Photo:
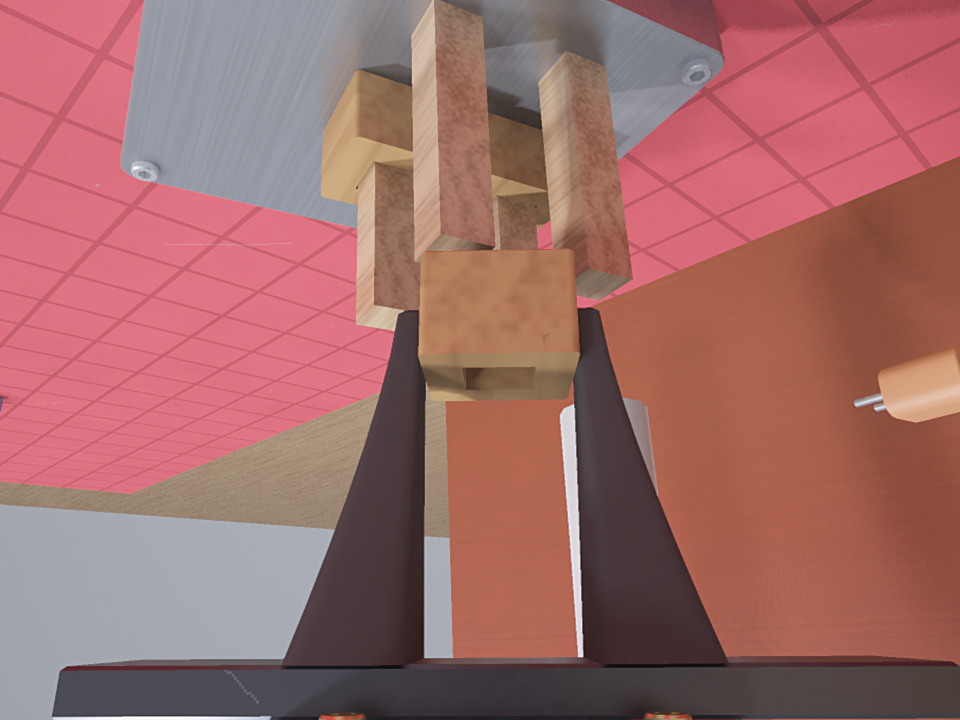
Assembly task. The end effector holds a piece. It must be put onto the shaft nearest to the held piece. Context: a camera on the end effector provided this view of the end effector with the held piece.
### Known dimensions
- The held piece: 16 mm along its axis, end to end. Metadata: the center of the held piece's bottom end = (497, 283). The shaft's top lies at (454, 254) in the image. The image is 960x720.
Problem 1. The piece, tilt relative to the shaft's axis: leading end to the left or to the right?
right
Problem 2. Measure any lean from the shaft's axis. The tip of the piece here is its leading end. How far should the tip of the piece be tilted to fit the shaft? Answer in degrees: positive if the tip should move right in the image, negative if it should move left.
-2°
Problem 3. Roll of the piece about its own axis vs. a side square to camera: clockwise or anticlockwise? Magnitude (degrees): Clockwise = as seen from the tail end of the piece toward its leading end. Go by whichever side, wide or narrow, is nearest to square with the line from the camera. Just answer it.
0°
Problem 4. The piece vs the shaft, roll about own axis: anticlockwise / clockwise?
anticlockwise
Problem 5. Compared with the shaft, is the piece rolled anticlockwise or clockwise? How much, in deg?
anticlockwise, 30°
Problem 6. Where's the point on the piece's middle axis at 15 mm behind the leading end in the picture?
(499, 371)
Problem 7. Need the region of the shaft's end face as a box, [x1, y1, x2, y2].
[414, 233, 495, 272]
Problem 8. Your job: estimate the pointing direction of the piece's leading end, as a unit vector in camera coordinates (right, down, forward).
[-0.01, -0.94, 0.34]
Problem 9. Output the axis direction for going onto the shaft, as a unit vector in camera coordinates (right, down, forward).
[-0.04, -0.94, 0.35]
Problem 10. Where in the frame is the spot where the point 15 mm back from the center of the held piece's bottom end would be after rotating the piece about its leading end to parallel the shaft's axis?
(502, 371)
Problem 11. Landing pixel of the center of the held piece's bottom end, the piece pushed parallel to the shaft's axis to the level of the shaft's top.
(496, 252)
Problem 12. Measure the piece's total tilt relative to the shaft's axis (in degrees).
2°
